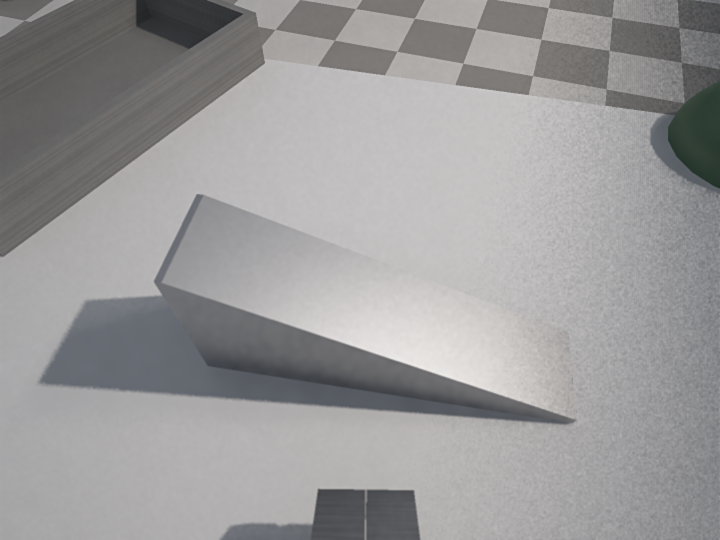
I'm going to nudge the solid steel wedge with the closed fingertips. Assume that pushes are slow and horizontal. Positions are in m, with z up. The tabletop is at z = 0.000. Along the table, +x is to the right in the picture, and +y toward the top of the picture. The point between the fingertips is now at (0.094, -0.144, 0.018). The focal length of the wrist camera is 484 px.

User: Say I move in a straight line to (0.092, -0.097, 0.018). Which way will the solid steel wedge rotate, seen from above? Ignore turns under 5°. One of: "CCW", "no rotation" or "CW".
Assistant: CCW

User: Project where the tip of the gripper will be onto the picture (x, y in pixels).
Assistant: (358, 332)

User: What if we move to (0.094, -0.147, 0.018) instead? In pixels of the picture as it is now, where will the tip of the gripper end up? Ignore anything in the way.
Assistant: (365, 528)

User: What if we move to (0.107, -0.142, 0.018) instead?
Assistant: (420, 504)

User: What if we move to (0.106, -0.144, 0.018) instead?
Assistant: (416, 512)
